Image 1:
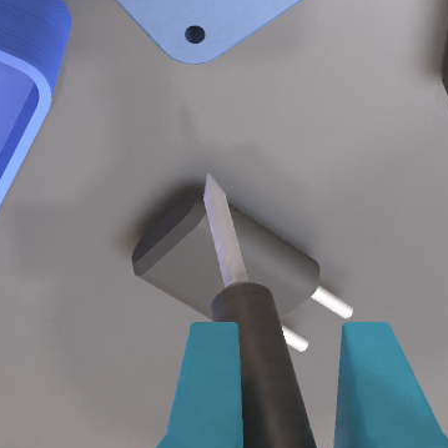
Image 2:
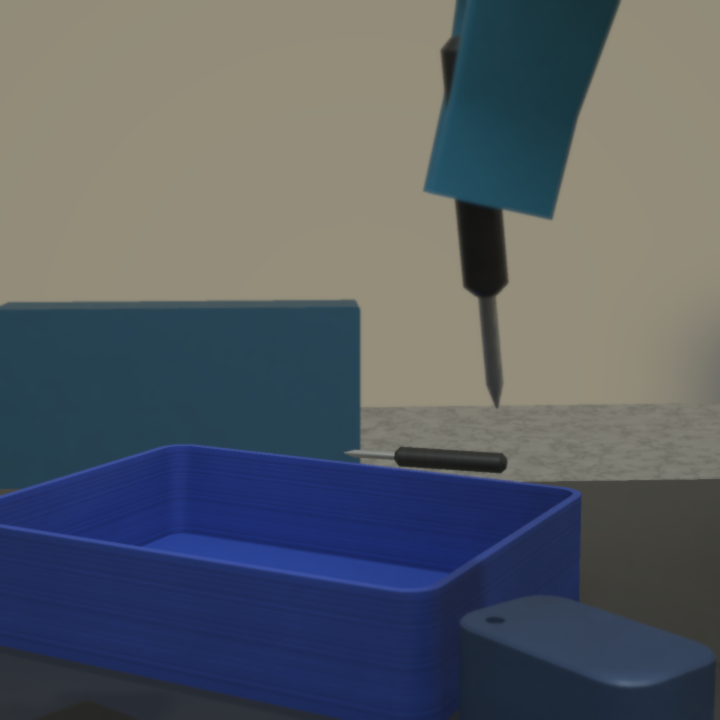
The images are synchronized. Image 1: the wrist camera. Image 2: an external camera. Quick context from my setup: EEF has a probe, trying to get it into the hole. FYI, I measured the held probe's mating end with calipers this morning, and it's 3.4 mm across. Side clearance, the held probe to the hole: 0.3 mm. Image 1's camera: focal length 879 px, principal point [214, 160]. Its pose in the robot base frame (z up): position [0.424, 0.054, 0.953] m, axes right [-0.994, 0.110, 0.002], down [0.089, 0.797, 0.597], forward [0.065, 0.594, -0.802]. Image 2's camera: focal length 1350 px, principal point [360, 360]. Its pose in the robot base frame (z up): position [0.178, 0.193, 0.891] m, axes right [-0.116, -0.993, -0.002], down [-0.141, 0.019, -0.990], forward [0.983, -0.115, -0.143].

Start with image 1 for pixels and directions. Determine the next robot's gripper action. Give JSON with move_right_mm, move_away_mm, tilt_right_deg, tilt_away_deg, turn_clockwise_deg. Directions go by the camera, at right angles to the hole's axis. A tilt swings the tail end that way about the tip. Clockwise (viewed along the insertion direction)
{"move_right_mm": -2.9, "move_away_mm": -0.4, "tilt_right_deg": -10, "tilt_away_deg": -6, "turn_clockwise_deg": 0}
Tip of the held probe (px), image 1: [208, 174]
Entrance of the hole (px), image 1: [195, 34]
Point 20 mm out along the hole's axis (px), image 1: [193, 89]
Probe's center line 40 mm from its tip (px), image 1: [265, 397]
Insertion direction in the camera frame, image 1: [0.00, -0.60, 0.80]
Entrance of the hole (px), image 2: [495, 620]
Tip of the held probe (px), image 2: [496, 407]
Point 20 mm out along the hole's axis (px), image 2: [496, 524]
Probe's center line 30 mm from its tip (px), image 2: [483, 260]
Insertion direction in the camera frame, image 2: [0.00, 0.99, 0.14]
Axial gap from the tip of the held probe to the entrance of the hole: 4.43 cm
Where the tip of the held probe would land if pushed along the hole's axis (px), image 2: [494, 625]
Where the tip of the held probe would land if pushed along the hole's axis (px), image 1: [209, 36]
